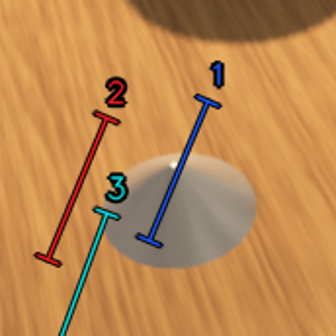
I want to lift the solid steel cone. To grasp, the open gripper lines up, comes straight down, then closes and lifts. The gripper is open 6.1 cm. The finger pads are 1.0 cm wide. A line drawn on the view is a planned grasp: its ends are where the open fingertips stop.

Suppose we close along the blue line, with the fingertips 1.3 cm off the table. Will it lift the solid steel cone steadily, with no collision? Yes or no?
No
